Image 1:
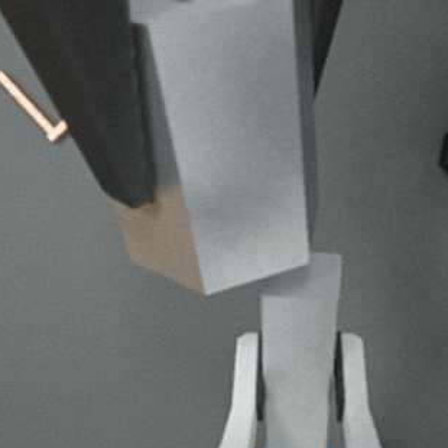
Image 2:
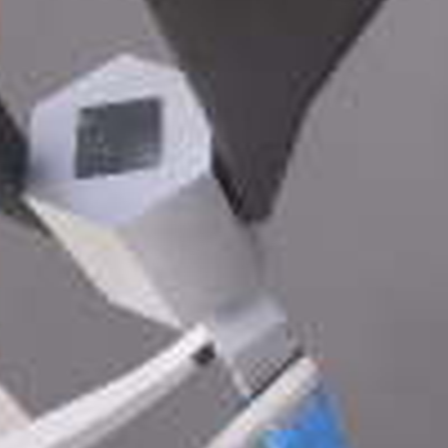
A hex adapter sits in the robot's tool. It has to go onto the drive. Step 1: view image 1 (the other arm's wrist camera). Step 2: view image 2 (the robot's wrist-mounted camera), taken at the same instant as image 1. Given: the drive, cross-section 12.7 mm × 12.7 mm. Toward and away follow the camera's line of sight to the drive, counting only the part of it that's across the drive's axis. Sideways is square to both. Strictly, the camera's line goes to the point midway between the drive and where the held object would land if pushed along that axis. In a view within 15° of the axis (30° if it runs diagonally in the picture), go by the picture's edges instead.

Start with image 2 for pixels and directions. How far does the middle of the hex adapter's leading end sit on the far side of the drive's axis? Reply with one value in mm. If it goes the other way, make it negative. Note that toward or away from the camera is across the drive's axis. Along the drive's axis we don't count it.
12
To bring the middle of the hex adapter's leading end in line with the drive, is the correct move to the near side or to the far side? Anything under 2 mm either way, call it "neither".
Near side
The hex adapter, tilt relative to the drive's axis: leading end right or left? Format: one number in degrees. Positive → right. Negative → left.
1
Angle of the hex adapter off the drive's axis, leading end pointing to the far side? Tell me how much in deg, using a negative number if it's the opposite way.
-5
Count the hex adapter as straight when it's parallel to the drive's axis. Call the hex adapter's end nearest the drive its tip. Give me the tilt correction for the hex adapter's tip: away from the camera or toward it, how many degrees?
Away from the camera, 5°
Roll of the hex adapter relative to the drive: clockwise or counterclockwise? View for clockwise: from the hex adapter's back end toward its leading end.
Clockwise
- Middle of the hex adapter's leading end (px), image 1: [228, 233]
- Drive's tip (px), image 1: [302, 274]
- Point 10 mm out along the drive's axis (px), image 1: [303, 222]
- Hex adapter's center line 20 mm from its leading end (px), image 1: [207, 109]
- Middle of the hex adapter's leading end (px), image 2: [187, 250]
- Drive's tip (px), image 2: [236, 312]
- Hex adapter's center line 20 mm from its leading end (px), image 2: [152, 191]
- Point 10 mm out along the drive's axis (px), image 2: [224, 291]
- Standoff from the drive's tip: 8 mm
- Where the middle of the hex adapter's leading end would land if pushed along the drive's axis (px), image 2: [197, 267]
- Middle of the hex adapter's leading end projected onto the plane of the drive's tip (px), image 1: [231, 272]
